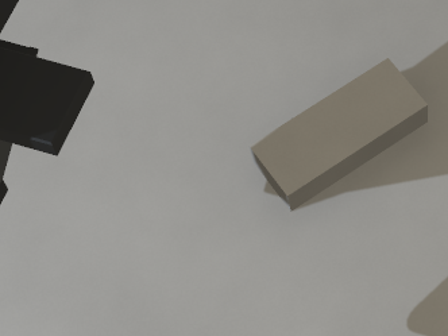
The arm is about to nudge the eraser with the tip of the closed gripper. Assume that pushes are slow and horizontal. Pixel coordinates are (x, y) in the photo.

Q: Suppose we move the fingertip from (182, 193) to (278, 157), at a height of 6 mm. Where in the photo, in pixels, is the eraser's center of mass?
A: (340, 133)

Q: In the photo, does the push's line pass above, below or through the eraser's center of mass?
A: Through it

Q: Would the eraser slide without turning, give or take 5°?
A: Yes
